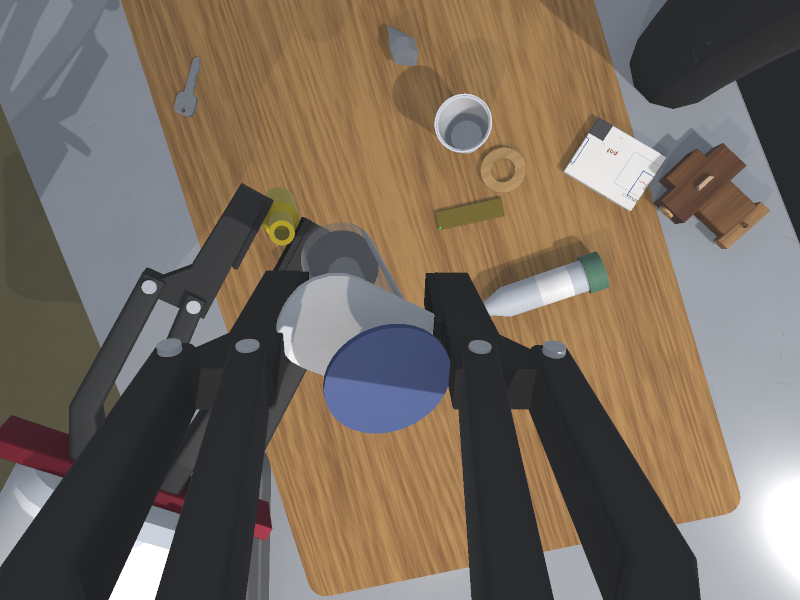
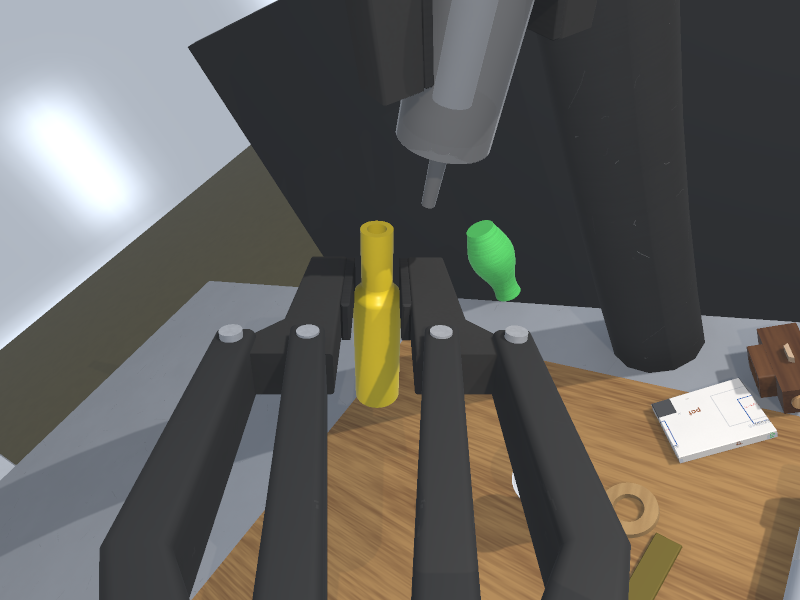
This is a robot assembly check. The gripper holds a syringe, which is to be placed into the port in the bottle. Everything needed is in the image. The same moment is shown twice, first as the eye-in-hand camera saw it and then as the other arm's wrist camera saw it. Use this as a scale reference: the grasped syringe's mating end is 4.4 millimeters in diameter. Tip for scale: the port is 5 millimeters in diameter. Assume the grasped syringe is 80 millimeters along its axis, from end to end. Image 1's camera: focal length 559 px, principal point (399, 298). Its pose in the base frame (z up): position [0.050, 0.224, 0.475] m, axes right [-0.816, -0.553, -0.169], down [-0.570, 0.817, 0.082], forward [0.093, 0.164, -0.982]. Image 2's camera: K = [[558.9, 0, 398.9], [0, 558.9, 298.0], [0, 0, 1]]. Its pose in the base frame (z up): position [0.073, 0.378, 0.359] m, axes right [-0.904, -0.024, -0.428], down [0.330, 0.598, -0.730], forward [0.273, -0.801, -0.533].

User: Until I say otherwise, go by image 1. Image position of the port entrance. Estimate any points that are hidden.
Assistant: (282, 233)

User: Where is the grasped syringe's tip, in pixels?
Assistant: (329, 234)

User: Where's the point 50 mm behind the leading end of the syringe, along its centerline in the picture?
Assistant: (359, 310)

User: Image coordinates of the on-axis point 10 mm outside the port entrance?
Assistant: (282, 240)

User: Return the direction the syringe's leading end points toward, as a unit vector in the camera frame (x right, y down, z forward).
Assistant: [-0.26, -0.48, 0.84]

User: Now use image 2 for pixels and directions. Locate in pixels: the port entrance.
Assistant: (376, 228)

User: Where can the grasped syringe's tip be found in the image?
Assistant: (428, 204)

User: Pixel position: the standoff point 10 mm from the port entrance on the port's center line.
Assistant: (376, 191)

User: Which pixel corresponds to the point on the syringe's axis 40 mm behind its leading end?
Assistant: (465, 43)

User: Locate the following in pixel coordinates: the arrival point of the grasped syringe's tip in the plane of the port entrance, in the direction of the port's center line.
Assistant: (427, 214)

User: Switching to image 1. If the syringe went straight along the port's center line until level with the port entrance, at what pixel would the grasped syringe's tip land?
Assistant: (328, 232)

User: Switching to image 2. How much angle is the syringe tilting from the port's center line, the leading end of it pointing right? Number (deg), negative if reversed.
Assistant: -8

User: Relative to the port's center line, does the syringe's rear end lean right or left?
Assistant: Right

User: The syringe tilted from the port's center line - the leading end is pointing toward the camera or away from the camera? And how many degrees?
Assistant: Away, 6 degrees

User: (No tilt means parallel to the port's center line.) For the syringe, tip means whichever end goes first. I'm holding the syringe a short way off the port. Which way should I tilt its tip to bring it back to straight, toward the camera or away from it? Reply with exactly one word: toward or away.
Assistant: toward

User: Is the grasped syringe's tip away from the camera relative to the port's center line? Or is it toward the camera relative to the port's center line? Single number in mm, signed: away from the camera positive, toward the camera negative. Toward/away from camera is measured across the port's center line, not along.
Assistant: 8.1

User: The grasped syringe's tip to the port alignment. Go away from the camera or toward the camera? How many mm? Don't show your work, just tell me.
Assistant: Toward, 8.1 mm

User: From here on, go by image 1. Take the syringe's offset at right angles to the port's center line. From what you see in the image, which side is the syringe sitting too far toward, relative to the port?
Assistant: The right

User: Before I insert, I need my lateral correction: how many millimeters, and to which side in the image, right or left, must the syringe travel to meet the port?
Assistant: 15.1 mm, left

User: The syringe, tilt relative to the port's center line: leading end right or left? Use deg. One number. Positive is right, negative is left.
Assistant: -3

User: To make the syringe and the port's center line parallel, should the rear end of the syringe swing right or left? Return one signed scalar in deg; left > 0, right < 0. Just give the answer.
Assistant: 3

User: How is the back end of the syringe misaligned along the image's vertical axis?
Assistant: Tilted down

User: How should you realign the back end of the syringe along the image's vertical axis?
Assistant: Tilt it up
